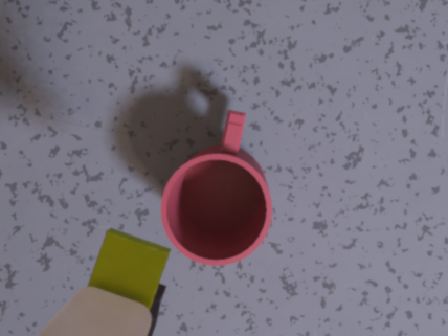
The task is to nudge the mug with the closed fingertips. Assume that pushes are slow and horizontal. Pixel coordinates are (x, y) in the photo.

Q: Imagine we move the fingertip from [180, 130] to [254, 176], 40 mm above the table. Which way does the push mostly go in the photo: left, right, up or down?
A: right

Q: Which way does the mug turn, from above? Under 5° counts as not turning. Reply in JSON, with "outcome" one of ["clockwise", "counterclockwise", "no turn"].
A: {"outcome": "clockwise"}
